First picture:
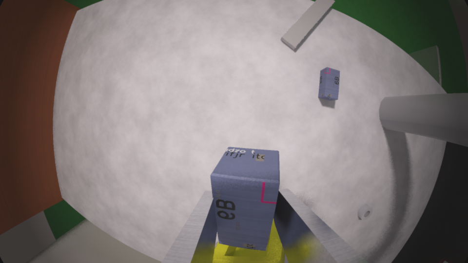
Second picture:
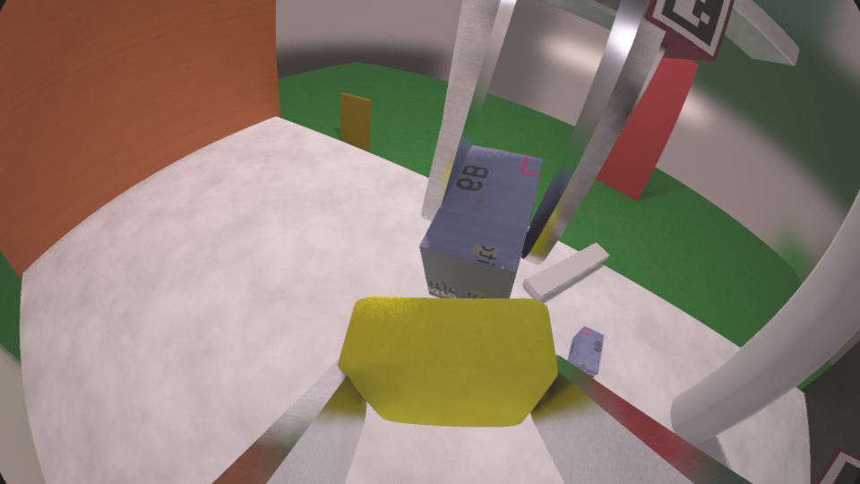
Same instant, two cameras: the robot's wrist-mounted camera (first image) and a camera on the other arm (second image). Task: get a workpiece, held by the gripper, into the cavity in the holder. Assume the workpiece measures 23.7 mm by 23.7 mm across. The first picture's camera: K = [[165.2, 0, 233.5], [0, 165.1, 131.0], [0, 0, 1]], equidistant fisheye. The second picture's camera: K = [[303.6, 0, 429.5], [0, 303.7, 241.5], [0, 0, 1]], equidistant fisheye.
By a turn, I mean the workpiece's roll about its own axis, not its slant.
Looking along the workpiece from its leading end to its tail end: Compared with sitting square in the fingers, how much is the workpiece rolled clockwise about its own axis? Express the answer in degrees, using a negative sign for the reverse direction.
-13.1
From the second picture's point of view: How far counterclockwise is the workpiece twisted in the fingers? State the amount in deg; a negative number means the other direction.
+13.1
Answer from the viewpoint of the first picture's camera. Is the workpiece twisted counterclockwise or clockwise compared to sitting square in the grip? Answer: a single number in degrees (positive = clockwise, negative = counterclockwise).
+13.1
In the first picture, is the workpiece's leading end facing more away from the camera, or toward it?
Away
